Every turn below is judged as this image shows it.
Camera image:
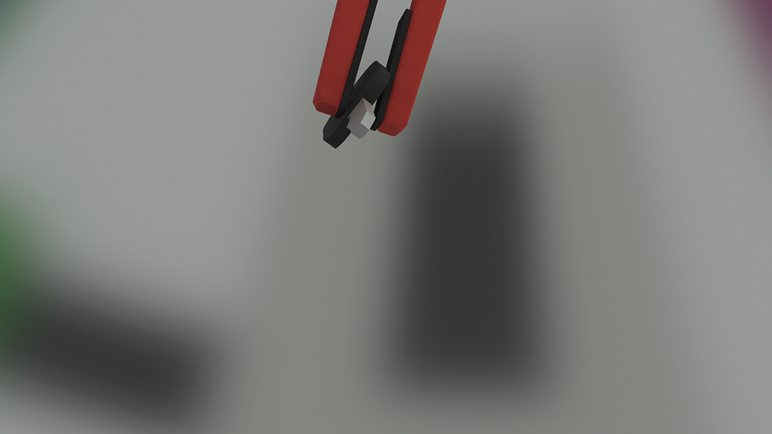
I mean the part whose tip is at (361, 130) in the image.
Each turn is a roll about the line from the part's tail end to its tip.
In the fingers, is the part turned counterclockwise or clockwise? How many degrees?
clockwise, 18°
